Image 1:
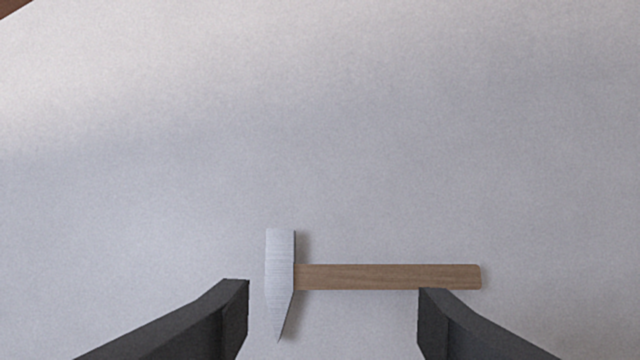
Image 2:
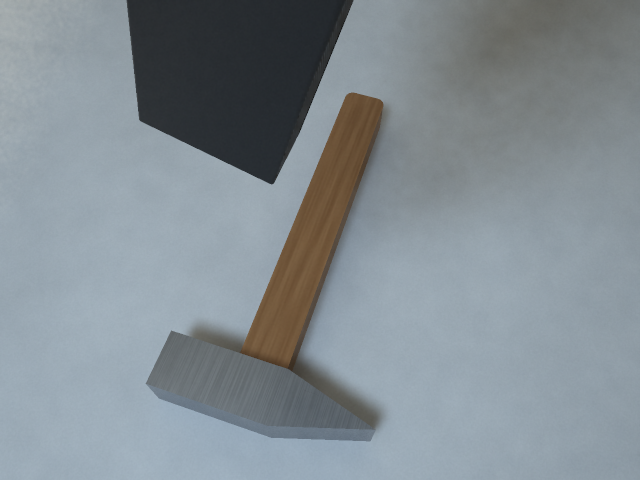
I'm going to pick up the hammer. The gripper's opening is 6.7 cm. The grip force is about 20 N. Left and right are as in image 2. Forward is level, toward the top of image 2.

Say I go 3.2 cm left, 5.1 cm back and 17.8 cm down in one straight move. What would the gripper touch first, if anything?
The hammer
